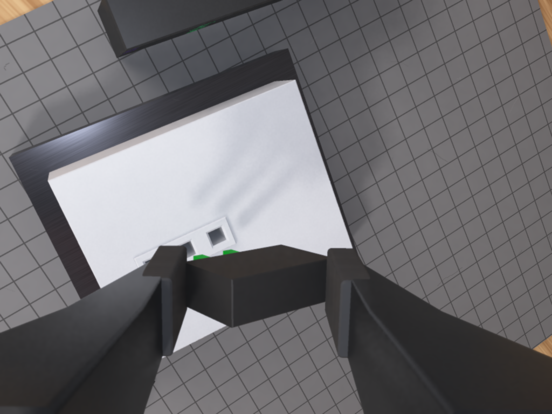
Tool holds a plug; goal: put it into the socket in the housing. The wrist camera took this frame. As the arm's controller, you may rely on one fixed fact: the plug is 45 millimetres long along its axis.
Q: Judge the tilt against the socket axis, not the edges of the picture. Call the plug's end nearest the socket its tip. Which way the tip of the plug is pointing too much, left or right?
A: It points too much to the left.
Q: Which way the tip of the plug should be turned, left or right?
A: It should be turned to the right.
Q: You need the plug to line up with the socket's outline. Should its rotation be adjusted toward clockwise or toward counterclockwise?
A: It should be adjusted toward counterclockwise.
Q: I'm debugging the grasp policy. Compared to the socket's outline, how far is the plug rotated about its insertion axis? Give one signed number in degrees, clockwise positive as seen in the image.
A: 22°
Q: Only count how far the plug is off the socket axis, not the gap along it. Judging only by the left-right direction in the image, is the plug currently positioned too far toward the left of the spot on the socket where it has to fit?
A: No
